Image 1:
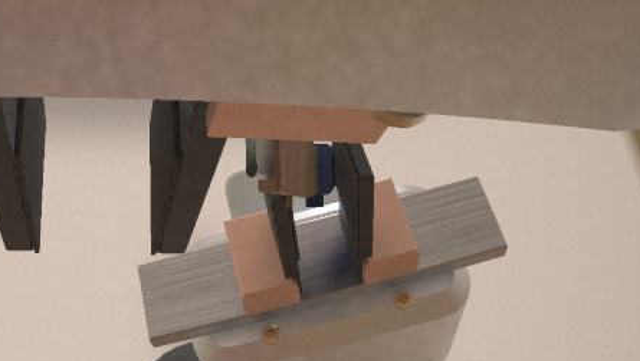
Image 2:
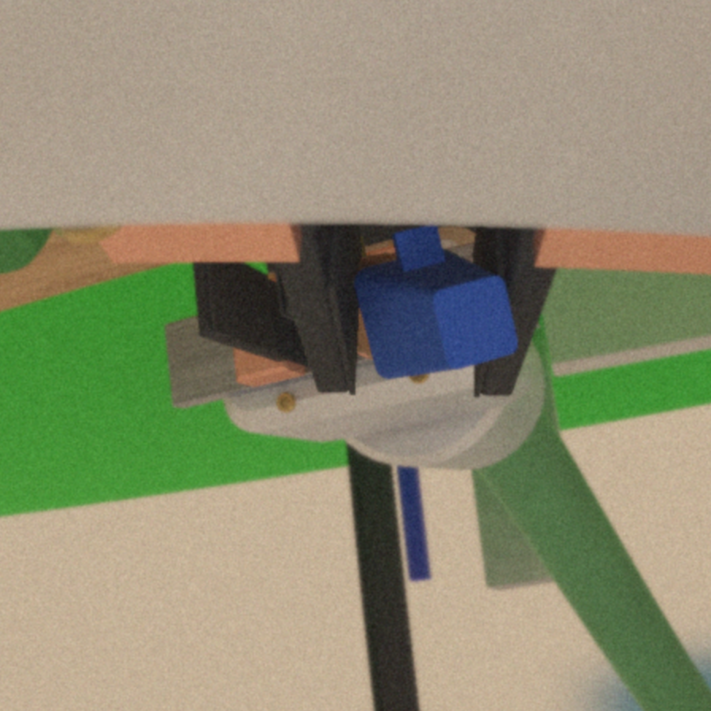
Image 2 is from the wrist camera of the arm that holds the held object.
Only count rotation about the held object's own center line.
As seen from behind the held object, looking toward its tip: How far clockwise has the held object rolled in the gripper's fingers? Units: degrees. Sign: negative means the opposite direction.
-15
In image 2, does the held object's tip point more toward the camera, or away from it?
Away
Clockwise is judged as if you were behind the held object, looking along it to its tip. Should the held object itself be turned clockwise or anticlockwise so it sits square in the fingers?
Clockwise
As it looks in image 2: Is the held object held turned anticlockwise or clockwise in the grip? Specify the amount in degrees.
Anticlockwise, 15°
